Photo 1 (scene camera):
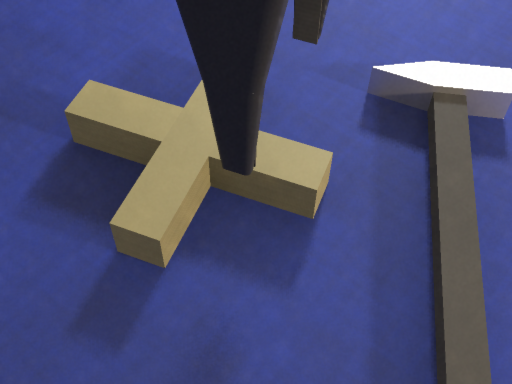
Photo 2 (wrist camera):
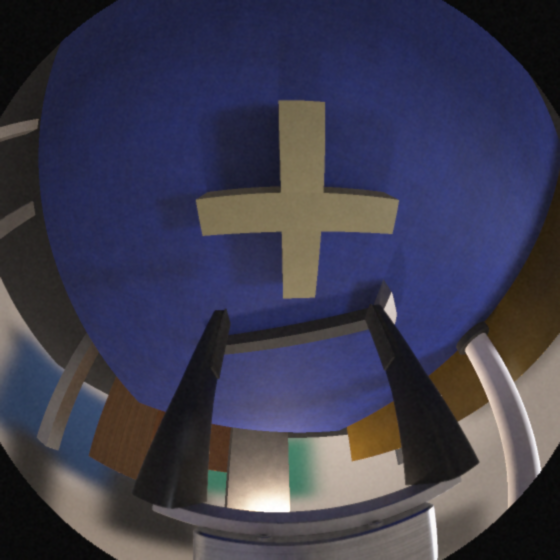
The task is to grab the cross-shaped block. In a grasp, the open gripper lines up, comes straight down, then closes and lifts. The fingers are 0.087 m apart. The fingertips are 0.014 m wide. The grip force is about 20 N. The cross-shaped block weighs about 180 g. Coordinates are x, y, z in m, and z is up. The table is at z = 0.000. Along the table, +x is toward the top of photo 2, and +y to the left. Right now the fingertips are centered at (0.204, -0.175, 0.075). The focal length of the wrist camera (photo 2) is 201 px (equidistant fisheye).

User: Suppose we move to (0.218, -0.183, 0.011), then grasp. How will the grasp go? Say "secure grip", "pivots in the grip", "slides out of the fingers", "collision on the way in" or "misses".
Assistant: secure grip
